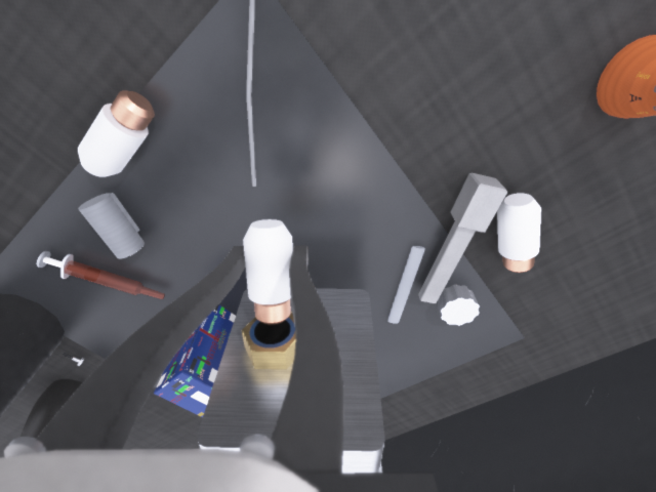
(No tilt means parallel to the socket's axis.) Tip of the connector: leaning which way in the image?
Left

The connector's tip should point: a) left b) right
b

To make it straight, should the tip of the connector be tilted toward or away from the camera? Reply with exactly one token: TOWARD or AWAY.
AWAY

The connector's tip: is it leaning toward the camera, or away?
toward

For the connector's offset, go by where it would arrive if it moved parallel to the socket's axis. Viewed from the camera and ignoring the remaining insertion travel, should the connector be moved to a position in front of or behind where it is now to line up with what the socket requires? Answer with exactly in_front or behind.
in_front

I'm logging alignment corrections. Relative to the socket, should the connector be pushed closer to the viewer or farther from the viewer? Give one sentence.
It should be pushed closer to the viewer.

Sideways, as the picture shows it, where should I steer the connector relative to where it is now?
Further left
